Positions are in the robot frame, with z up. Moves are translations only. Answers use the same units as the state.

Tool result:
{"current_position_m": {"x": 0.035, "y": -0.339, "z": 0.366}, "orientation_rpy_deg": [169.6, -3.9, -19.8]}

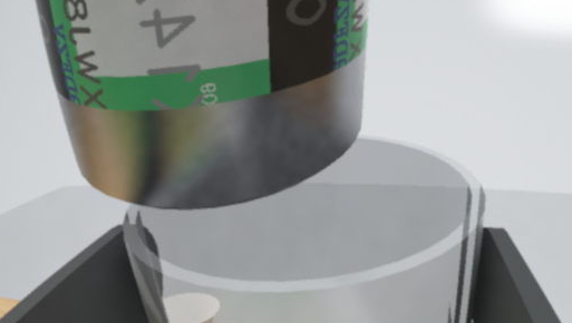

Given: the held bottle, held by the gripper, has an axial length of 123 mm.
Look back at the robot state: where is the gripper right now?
{"x": 0.035, "y": -0.339, "z": 0.366}
